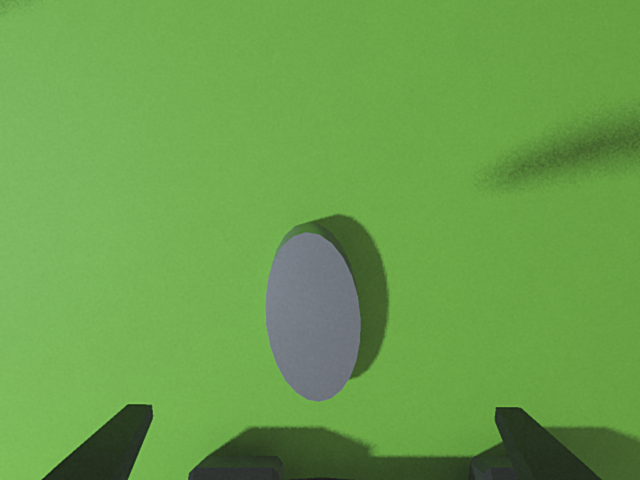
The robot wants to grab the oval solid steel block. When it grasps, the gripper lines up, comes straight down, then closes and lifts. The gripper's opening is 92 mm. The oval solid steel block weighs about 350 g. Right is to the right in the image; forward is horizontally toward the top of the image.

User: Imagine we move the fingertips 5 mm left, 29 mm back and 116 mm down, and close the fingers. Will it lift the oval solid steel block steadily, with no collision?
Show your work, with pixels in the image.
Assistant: Open fingertips: (218, 313) and (410, 314)
Their height above the table: 6 mm
Way in: clear.
The fingers overlap it by 8 mm from their tips.
Width at the pads: 43 mm
Once gripped, the pads press on it head-on.
Weight: about 350 g
Center of mass: (313, 314), 1 mm horizontally from the middle of where it's gripped
The pads can hold that.
Answer: Yes

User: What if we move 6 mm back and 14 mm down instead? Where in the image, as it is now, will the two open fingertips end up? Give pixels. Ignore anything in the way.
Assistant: (168, 396) and (479, 399)

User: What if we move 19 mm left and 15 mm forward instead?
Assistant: (76, 360) and (429, 362)

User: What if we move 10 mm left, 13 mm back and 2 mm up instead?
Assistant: (119, 453) and (456, 456)

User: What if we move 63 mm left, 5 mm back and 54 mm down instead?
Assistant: (24, 328) and (278, 330)

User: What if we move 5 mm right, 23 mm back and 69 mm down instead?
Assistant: (219, 352) and (452, 354)

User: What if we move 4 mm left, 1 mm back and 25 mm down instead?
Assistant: (161, 362) and (457, 364)

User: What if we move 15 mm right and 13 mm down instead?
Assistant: (218, 383) and (536, 386)
